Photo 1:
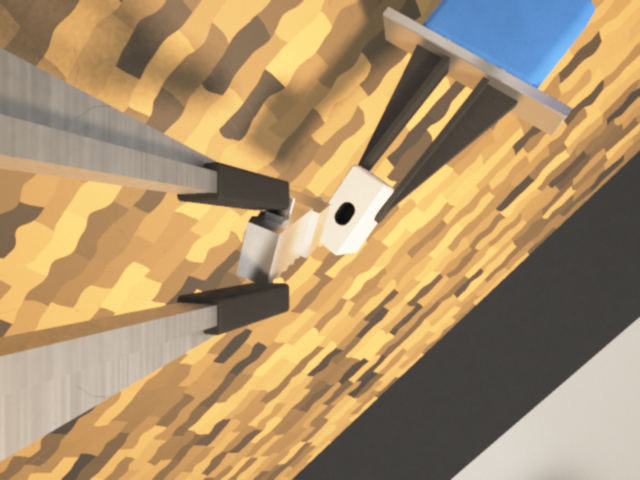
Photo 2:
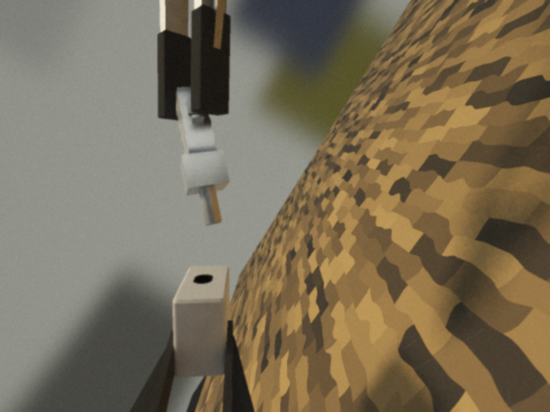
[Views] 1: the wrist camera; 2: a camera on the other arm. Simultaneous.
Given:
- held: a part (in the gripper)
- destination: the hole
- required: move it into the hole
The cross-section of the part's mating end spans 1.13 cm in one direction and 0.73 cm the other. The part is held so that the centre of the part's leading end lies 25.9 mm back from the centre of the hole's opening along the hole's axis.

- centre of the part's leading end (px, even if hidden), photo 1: x=317, y=207
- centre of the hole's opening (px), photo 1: x=344, y=213
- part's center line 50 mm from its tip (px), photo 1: x=271, y=243
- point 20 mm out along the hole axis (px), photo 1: x=331, y=211
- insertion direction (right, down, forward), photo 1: [0.36, -0.01, 0.93]
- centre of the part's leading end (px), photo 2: x=213, y=223
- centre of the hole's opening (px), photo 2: x=203, y=278
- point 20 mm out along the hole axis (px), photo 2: x=202, y=237
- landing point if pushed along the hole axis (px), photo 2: x=214, y=277
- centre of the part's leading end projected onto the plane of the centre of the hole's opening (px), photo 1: x=335, y=210
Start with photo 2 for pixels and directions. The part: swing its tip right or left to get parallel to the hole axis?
left
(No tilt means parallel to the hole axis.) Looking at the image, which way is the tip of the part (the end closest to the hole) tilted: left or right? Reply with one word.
right
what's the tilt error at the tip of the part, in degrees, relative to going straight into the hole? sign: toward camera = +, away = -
+15°
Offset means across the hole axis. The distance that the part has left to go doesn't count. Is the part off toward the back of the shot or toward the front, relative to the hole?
Toward the back
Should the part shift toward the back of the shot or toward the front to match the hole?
Toward the front
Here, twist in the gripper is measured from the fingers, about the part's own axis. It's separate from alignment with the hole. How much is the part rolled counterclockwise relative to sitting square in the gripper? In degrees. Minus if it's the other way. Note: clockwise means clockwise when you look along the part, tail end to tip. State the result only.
-22
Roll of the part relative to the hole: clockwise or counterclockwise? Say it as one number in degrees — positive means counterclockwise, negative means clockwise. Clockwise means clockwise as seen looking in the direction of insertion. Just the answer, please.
14
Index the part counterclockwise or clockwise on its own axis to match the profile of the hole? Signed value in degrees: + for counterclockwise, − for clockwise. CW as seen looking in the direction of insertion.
-14
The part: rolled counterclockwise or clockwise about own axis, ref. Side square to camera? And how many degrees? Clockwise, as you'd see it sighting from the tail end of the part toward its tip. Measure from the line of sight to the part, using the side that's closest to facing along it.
counterclockwise, 8°
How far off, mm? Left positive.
-5 mm
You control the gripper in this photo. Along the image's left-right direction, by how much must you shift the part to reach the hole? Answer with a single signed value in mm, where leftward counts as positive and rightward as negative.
+5 mm
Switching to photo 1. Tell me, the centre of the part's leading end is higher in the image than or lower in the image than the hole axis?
higher
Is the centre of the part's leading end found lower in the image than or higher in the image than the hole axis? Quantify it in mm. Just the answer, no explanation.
higher, 1 mm
